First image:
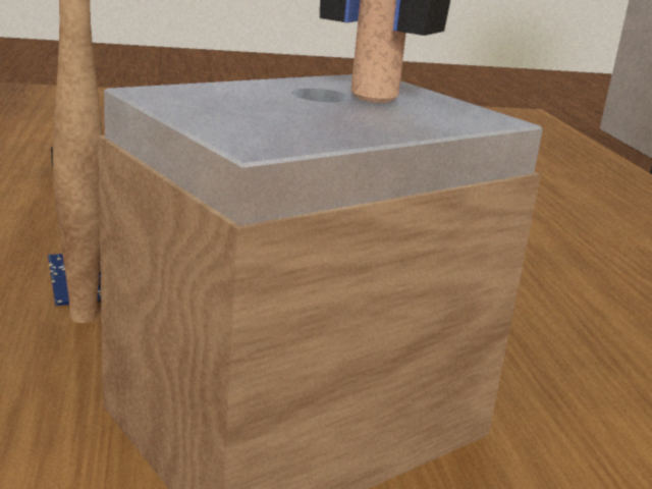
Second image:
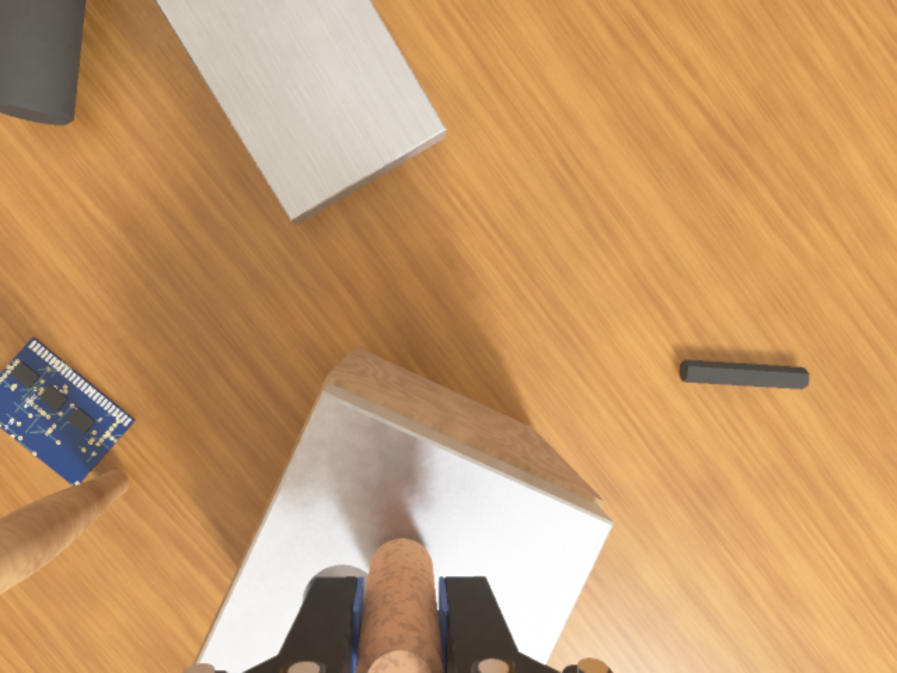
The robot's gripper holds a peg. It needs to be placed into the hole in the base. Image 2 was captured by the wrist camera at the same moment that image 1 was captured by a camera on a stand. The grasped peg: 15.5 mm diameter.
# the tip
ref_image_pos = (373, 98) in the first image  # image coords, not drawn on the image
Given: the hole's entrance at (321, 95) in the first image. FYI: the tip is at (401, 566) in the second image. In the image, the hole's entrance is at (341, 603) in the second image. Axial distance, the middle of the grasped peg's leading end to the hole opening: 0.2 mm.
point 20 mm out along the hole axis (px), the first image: (327, 32)
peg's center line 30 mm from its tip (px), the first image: (384, 3)
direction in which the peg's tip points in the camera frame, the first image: [-0.09, 0.92, 0.39]
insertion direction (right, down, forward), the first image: [-0.09, 0.92, 0.39]
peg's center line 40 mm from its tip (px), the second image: (399, 657)
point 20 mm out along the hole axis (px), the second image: (332, 647)
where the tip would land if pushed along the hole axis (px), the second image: (401, 566)
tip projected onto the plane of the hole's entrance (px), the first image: (373, 99)
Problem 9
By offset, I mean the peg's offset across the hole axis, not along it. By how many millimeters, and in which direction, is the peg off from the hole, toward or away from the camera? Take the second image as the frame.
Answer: 11 mm toward the camera
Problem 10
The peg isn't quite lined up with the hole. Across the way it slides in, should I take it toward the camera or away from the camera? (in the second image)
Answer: away
